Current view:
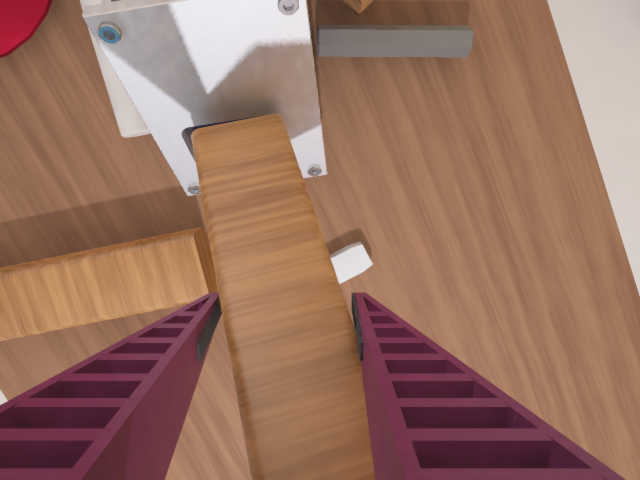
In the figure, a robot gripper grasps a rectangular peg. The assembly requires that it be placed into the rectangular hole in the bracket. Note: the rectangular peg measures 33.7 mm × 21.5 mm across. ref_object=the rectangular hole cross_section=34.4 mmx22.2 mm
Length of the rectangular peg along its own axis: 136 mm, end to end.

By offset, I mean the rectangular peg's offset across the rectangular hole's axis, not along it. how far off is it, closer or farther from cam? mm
closer, 7 mm
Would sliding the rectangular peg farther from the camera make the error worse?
No
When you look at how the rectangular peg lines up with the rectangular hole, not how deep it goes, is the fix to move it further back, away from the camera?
Yes
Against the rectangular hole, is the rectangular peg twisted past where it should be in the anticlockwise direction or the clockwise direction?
clockwise
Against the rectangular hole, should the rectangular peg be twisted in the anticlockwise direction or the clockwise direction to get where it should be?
anticlockwise
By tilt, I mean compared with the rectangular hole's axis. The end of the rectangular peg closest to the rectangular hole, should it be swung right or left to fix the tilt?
It should be swung right.
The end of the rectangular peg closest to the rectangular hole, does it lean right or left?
It leans left.
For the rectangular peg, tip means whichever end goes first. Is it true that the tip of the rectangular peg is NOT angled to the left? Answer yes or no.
no
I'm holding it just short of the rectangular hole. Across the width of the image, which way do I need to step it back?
To the left.
